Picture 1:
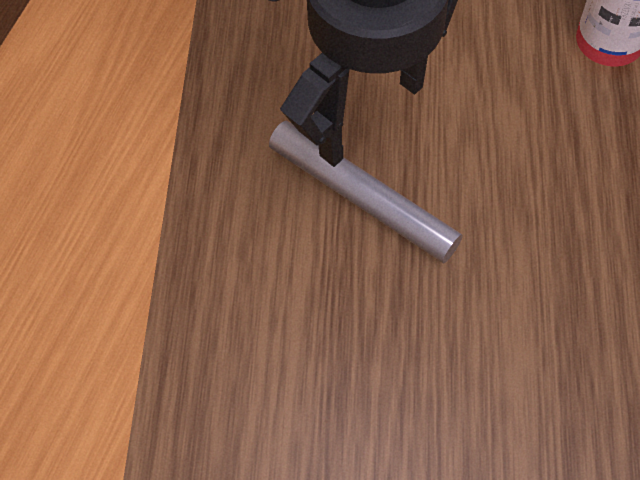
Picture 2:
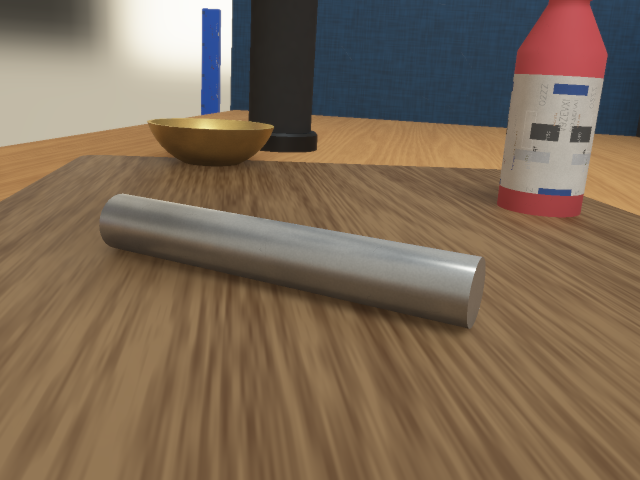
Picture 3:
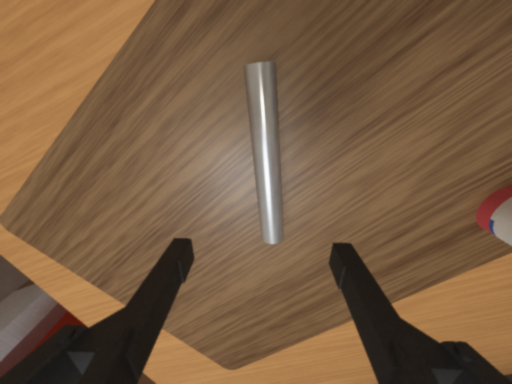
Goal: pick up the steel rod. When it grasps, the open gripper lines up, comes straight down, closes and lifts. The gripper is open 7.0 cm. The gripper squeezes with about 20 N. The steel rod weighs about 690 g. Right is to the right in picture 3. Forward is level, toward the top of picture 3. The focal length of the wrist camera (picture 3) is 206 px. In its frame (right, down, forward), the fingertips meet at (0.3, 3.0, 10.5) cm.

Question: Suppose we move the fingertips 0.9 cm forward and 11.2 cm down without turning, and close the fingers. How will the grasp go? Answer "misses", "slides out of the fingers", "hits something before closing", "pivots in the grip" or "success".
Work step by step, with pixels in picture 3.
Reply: Open fingertips: (227, 165) and (298, 166)
Their height above the table: 1.0 cm
Way in: clear.
The fingers overlap it by 1.6 cm from their tips.
Width at the pads: 2.7 cm
Once gripped, the pads press on it about 5° from head-on.
Weight: about 690 g
Center of mass: (267, 165), 0.1 cm horizontally from the middle of where it's gripped
The pads can hold that.
Answer: success

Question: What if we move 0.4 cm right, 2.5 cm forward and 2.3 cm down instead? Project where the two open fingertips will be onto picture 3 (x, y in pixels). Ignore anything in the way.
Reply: (207, 186) and (333, 189)

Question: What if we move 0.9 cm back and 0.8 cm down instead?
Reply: (199, 252) and (323, 255)

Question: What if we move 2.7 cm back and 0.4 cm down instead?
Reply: (201, 279) and (321, 283)

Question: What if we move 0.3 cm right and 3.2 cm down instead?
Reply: (212, 216) and (320, 218)

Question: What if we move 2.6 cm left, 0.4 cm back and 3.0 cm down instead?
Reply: (170, 222) and (276, 225)

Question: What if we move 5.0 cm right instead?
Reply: (291, 251) and (432, 255)

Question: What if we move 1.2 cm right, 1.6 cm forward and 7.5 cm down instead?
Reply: (234, 170) and (321, 172)

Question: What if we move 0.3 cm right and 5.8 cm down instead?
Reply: (220, 197) and (312, 199)
